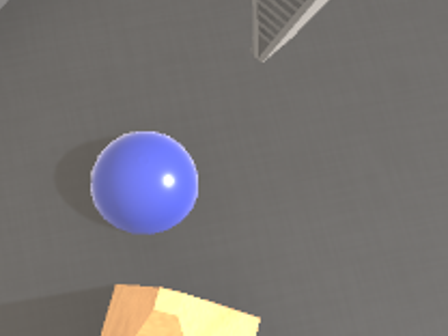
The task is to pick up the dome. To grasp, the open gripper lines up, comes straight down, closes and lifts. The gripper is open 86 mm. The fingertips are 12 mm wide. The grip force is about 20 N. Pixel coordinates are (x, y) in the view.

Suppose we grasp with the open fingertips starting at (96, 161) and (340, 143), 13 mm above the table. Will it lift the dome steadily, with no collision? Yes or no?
No
